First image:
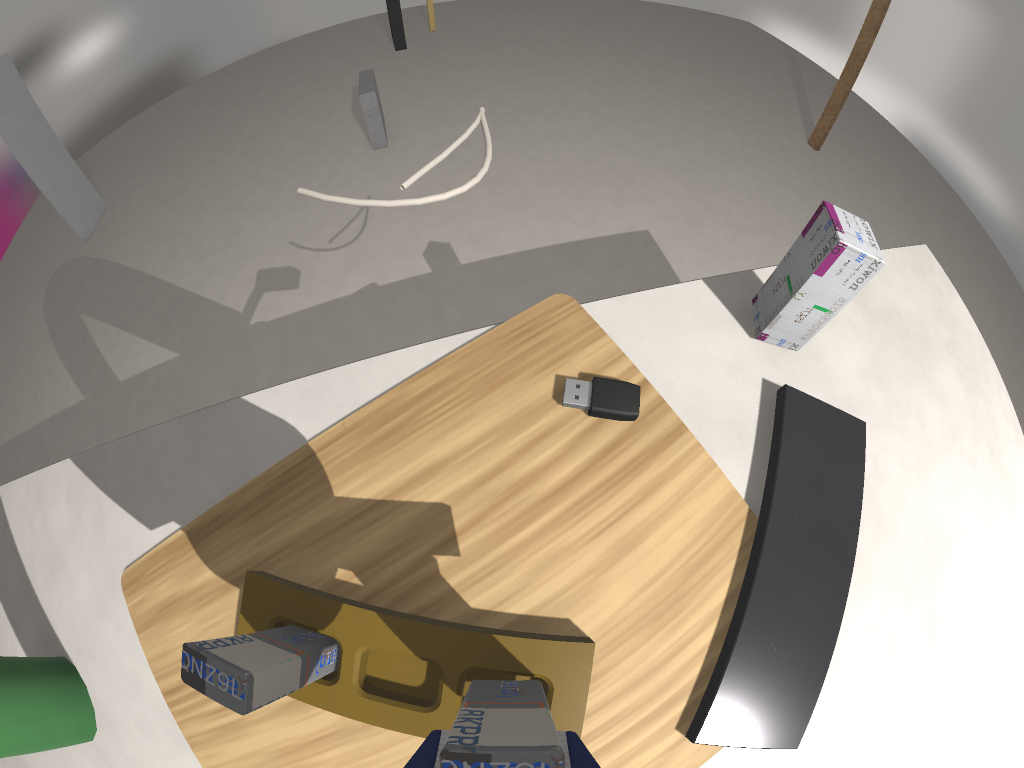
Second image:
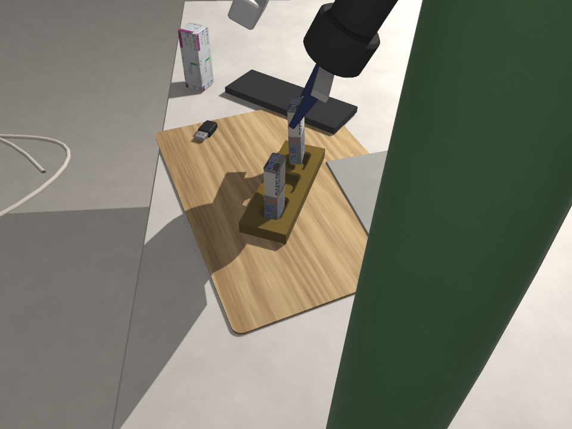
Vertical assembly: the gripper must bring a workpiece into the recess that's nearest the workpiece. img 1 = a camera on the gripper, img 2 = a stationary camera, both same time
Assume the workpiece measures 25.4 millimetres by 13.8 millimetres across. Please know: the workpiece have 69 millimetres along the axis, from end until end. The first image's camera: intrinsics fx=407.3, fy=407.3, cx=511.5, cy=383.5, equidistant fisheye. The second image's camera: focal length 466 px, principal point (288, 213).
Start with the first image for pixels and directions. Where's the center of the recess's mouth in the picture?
(504, 699)
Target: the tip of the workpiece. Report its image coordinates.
(506, 696)
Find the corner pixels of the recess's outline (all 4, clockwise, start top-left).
(464, 669), (550, 679), (543, 725), (458, 715)
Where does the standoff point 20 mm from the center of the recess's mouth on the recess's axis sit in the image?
(502, 717)
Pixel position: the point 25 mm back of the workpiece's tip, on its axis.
(505, 717)
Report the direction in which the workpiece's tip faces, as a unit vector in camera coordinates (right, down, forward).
[0.00, 0.47, 0.88]
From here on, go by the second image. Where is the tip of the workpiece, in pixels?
(297, 157)
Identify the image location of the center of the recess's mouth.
(298, 159)
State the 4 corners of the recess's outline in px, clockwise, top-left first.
(294, 150), (310, 153), (302, 170), (285, 166)
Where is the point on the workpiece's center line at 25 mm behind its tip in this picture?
(296, 139)
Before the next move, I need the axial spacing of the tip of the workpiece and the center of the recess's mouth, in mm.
2 mm
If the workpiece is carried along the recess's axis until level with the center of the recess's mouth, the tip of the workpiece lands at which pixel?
(297, 159)
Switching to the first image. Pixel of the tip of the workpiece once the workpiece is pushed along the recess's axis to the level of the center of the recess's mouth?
(506, 695)
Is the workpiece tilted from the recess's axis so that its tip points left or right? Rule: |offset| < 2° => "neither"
neither
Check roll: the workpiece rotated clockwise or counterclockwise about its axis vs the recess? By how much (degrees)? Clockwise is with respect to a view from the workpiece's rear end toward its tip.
counterclockwise, 7.2°
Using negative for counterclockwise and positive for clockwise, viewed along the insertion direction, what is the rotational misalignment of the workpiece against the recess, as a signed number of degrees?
-7.2°
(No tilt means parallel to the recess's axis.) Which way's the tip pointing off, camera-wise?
Away from the camera.
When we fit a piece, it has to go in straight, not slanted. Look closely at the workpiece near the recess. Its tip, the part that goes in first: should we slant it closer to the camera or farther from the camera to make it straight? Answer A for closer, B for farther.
A
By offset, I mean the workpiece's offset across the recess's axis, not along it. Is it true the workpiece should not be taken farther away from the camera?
No
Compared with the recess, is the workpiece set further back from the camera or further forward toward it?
Further forward
